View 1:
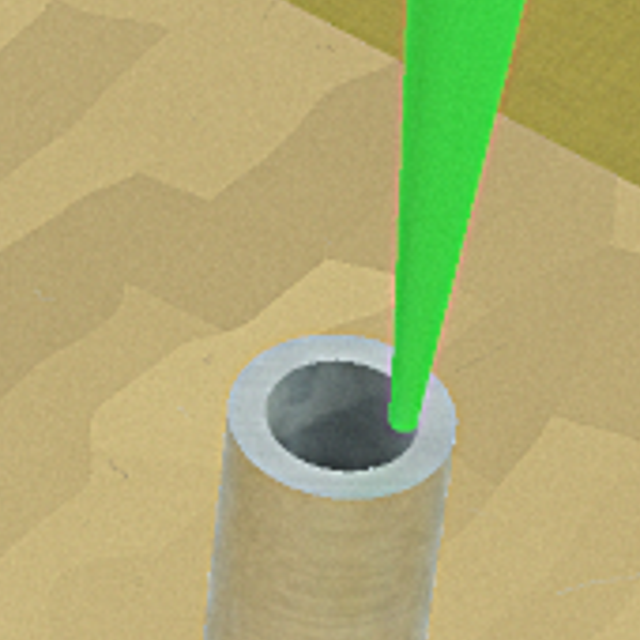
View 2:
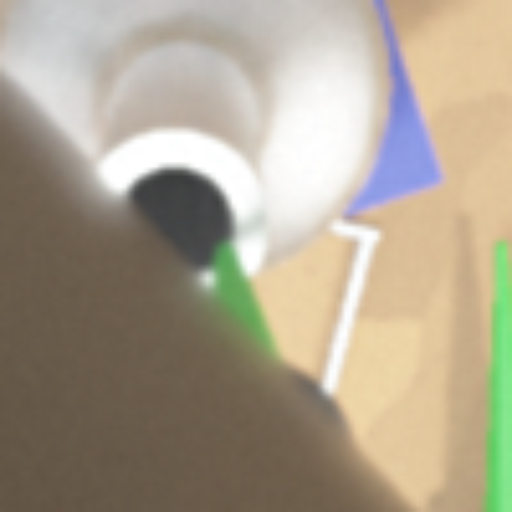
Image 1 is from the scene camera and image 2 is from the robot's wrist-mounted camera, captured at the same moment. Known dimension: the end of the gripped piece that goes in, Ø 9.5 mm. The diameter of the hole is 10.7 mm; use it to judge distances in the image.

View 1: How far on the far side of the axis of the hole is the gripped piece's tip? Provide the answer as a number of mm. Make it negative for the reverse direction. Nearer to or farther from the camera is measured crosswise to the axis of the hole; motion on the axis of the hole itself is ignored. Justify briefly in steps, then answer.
View 1: tip at [403, 421], hole at [342, 415]
View 2: tip at [228, 254], hole at [174, 224]
Let g be the gap along the axis, d the offset away from view 1's camera, and s the offset to the right in view 1
s ≈ 4.2 mm
In view 1 it looks 0.1 mm out along the axis: 0.7 g + 0.71 d - 0.01 s = 0.1
In view 2 it looks 2.1 mm out along the axis: 0.22 g - 0.94 d - 0.26 s = 2.1
Solving: g = 2.9 mm, d = -2.7 mm
Answer: -2.7
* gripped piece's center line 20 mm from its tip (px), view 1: [434, 212]
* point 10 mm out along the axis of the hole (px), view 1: [355, 312]
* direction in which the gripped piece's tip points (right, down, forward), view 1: [-0.07, 0.76, 0.65]
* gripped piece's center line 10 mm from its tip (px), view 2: [230, 283]
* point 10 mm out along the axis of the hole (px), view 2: [172, 251]
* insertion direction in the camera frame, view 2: [0.00, -0.31, 0.95]
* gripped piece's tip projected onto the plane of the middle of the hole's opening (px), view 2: [228, 246]
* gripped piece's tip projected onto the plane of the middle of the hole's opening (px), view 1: [399, 452]
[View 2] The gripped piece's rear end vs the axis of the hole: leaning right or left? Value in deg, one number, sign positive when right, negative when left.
0
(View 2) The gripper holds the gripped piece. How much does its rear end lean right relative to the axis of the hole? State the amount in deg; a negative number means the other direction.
0
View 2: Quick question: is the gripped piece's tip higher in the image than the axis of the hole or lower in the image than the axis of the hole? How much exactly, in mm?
1.9 mm lower
